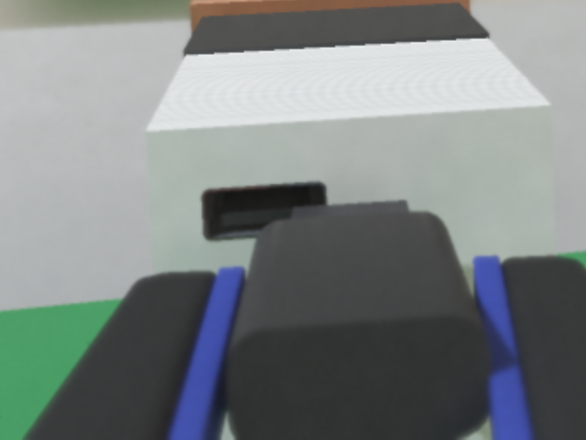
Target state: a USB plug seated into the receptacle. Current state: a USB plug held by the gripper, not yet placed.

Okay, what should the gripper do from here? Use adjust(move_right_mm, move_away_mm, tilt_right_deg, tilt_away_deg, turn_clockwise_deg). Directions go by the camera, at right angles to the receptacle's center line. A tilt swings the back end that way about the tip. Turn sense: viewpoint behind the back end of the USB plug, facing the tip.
adjust(-8.9, -0.9, 2, 4, 0)
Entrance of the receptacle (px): (265,210)
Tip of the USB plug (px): (350,224)
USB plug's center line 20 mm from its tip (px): (354,287)
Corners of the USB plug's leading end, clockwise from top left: (292,206), (407,199), (409,242), (293,250)
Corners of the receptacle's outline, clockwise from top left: (204,192), (322,183), (324,229), (206,238)
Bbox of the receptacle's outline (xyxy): [204, 183, 324, 238]
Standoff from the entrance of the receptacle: 3.0 mm
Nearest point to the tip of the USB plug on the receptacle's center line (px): (264,220)
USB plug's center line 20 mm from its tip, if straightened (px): (361,302)
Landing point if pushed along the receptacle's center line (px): (349,214)
